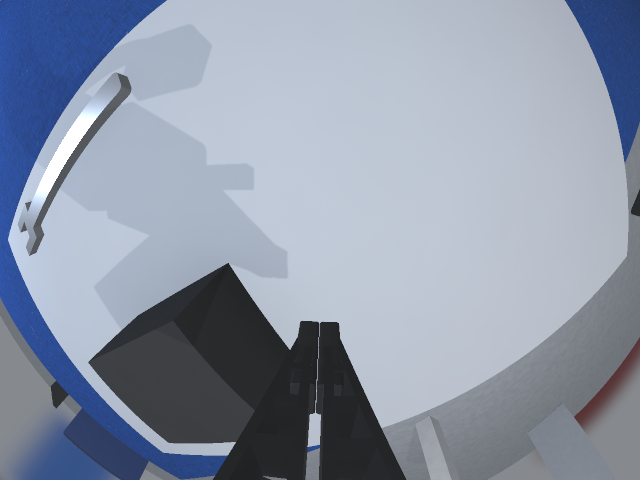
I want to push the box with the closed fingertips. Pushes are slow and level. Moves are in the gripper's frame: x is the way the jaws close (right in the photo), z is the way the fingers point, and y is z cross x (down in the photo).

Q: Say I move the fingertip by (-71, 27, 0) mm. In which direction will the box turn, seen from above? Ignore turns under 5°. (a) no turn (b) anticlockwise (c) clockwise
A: b

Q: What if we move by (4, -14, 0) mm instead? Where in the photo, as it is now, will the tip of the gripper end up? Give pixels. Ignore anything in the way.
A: (331, 308)
